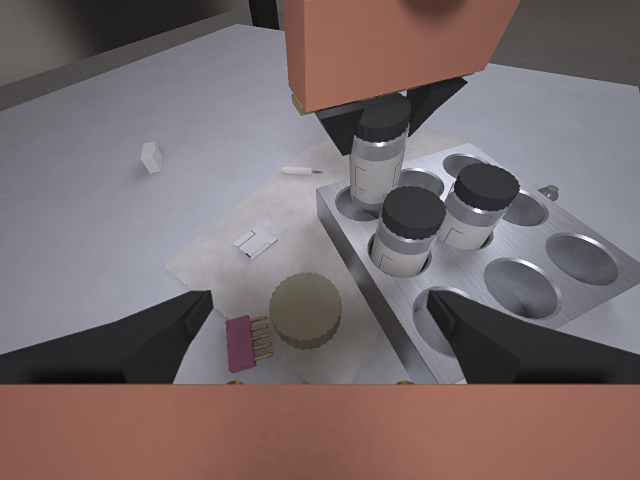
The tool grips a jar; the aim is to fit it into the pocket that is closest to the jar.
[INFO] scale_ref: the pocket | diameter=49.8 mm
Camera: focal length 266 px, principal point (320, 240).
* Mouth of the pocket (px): (362, 201)
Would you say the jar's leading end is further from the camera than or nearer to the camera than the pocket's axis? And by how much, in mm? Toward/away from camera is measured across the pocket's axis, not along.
Further, 8.0 mm
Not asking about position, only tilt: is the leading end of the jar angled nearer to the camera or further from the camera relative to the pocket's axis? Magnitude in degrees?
Further, 10.0 deg
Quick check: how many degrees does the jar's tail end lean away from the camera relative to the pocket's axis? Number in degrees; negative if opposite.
-10.0
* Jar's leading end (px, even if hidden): (373, 193)
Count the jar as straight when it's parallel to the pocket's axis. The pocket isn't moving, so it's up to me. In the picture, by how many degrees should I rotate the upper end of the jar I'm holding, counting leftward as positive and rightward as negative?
-3.6°
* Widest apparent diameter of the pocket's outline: 50 px
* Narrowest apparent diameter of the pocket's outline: 34 px
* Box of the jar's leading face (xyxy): [352, 177, 393, 209]
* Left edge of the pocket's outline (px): (337, 198)
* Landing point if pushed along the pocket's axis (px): (372, 197)
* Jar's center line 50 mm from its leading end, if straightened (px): (380, 148)
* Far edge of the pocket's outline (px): (364, 185)
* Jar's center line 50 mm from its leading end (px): (375, 154)
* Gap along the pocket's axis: 5.7 mm
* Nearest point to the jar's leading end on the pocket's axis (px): (362, 197)
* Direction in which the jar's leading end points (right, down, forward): [0.13, 0.49, 0.86]
